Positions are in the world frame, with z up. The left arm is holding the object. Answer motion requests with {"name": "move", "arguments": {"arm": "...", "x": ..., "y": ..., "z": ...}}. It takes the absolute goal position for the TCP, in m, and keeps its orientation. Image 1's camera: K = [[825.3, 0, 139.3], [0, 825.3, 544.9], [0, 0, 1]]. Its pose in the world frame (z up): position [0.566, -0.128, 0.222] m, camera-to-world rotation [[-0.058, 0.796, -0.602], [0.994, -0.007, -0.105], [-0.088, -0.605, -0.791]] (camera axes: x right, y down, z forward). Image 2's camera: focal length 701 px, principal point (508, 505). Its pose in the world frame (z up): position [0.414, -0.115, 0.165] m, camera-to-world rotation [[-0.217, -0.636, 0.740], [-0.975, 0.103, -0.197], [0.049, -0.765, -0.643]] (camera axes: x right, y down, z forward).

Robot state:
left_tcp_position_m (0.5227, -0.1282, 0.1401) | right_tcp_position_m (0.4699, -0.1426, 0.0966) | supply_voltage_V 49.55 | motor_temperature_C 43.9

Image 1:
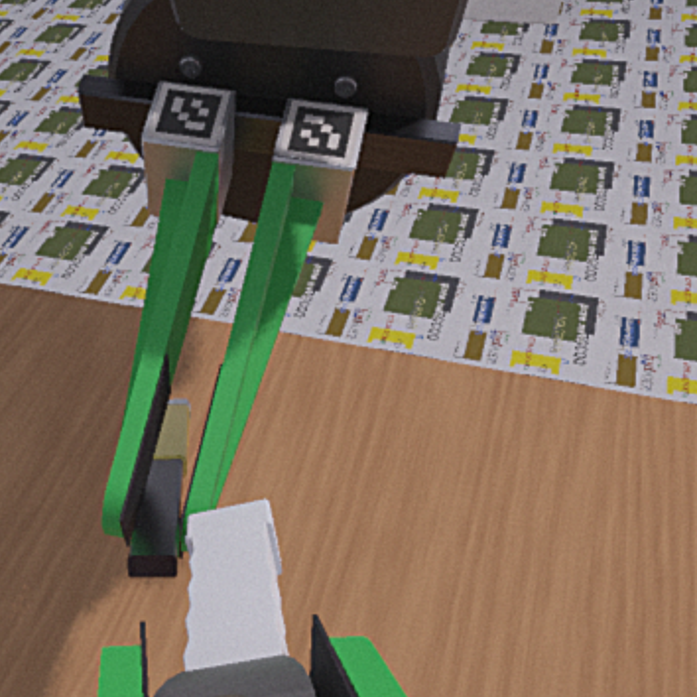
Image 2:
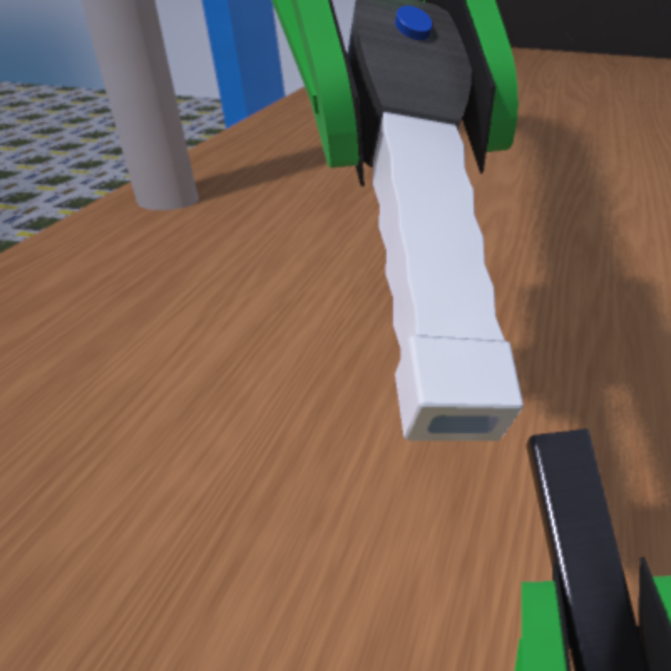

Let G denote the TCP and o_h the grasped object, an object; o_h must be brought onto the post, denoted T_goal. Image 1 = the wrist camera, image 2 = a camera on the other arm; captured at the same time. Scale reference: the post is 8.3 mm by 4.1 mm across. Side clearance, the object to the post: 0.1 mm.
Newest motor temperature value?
43.9 C
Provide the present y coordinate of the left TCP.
-0.1282
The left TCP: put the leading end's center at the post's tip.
{"name": "move", "arguments": {"arm": "left", "x": 0.5257, "y": -0.1414, "z": 0.1347}}
